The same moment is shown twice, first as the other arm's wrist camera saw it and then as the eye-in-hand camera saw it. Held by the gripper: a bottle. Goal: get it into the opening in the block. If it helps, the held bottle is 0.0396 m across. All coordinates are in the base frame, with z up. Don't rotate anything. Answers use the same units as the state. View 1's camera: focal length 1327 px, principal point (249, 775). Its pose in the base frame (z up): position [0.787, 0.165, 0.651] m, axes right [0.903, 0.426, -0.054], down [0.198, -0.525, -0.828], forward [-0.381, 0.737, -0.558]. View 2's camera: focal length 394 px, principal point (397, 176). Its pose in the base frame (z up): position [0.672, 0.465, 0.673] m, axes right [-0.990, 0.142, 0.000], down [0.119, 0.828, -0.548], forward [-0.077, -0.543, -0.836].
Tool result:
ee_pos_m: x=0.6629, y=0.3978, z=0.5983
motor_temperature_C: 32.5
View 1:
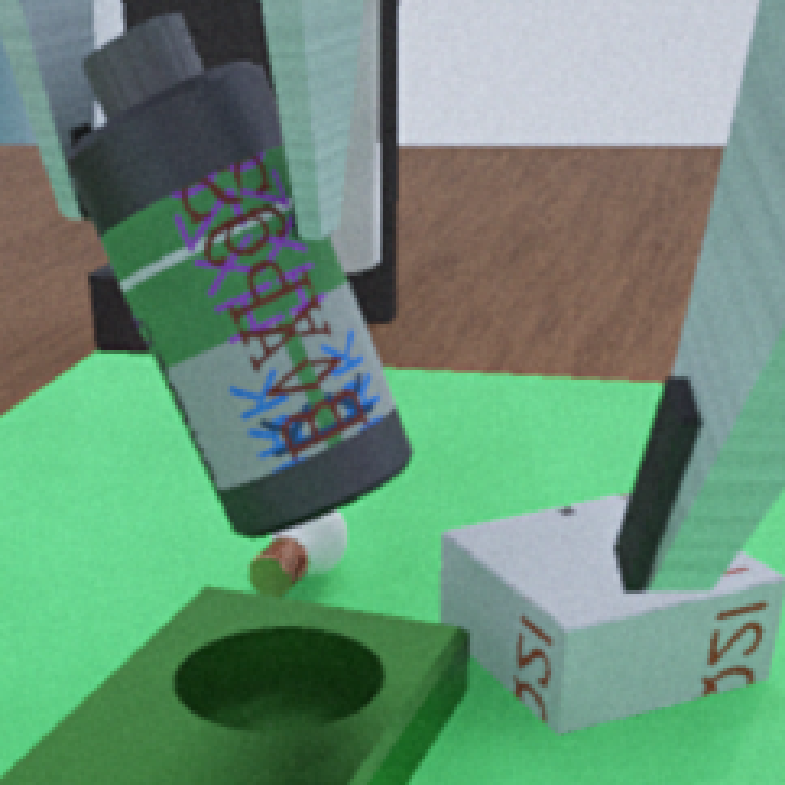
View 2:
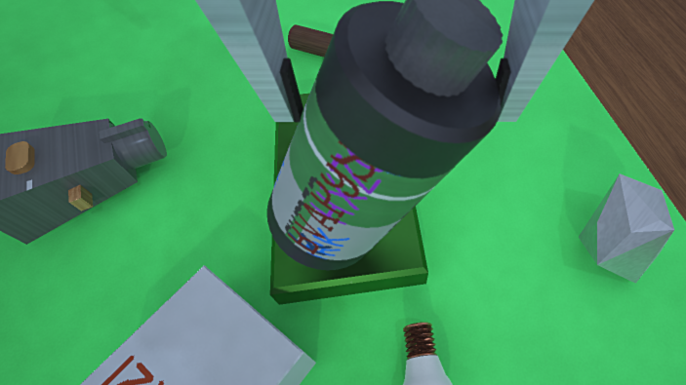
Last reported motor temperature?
32.5 C
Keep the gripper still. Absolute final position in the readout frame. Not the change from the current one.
x=0.6629, y=0.3978, z=0.5983
